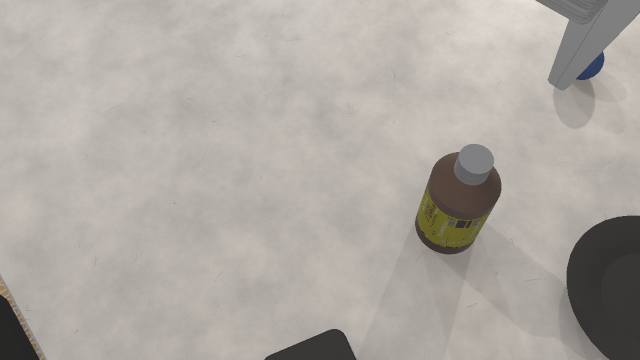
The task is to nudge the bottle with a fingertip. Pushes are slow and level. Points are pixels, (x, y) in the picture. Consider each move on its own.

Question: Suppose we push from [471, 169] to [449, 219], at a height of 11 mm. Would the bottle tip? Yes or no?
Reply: No

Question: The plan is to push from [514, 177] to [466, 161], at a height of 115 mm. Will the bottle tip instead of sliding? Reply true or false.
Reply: true

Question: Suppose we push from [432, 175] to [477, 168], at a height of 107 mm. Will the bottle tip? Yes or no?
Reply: Yes

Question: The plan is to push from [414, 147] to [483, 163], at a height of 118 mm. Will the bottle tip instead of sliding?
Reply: Yes

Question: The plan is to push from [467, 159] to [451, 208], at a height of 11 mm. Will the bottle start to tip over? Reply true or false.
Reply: false

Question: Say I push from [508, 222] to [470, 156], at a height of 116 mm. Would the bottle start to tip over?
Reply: Yes.
